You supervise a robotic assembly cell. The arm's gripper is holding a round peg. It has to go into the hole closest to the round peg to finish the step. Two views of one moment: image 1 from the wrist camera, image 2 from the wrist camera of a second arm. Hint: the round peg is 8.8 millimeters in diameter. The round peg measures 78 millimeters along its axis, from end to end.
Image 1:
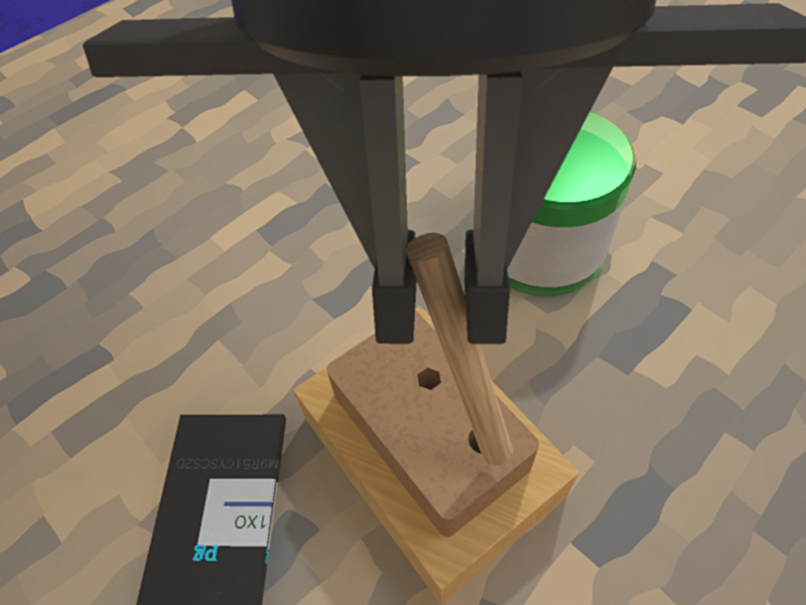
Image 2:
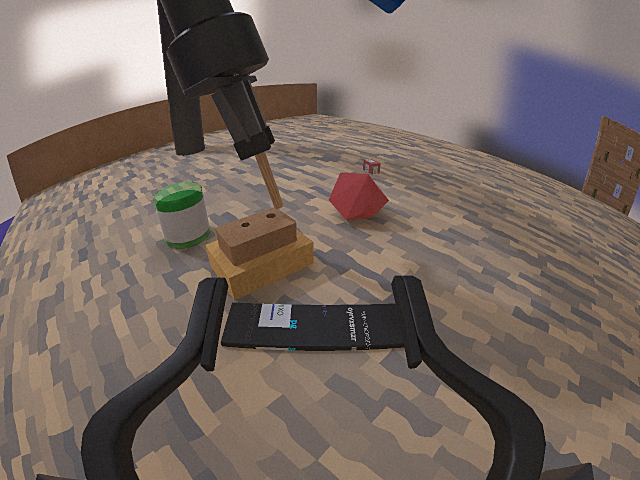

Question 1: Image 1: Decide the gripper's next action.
Tilt the round peg's back end 16° to the right and 8° toward the viewer, pivoting on its tip. Shift the round peg 4.6 mm to the left and 6.4 mm away from the viewer. Then push it straight in.
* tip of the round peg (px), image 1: [497, 451]
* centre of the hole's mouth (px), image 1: [483, 439]
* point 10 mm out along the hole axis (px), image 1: [485, 426]
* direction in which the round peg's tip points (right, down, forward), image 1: [0.28, 0.69, 0.66]
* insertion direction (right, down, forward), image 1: [0.05, 0.56, 0.83]
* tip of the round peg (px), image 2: [278, 205]
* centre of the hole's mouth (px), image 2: [271, 215]
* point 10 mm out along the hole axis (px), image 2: [270, 206]
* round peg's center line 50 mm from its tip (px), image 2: [262, 160]
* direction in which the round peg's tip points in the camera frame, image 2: [0.18, 0.66, 0.73]
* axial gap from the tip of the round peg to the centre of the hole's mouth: 8.8 mm
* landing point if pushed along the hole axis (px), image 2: [279, 214]
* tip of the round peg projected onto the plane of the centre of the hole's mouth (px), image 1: [495, 462]
